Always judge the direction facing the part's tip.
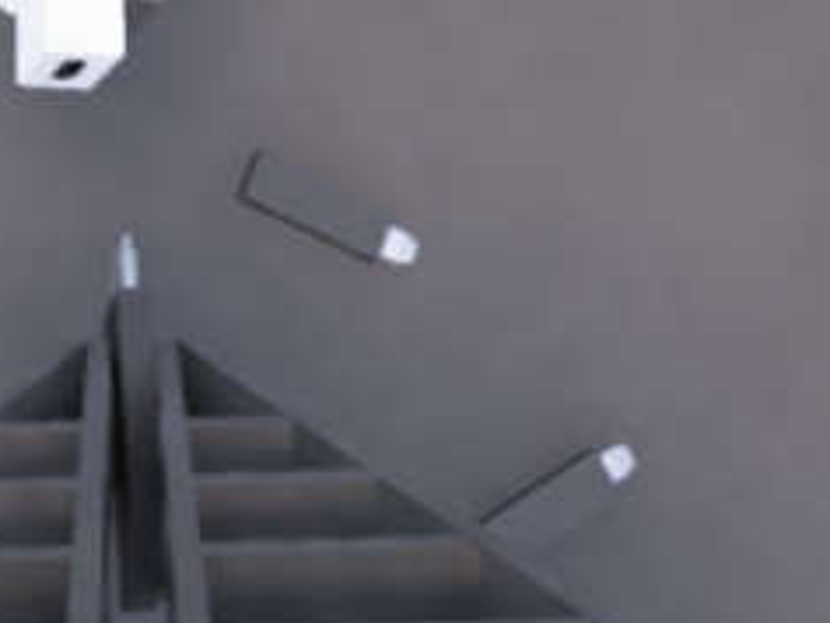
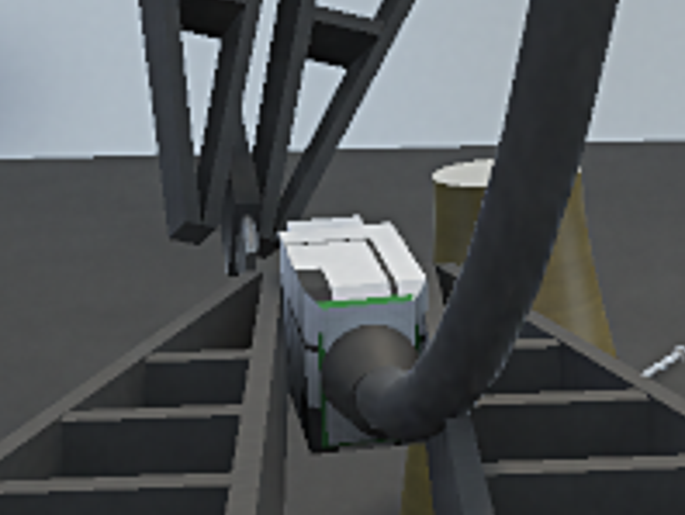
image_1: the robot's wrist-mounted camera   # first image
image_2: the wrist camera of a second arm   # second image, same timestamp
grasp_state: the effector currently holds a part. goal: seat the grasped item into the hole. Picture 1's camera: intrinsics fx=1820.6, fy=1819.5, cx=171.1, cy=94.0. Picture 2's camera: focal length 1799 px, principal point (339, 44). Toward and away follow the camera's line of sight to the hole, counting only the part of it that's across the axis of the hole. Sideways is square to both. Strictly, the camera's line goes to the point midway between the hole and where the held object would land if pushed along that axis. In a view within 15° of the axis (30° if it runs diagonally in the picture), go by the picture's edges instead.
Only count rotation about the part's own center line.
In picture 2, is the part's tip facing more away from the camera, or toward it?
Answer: Toward

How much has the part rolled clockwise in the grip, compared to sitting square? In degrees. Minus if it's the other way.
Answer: -10
